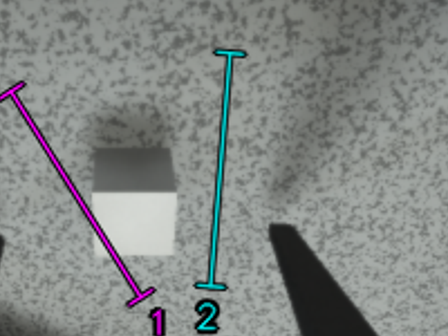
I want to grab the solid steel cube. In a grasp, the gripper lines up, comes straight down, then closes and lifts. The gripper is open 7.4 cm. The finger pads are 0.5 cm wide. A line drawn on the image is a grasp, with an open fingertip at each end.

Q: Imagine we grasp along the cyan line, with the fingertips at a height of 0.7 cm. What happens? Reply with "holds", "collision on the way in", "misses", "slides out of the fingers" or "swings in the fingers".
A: misses
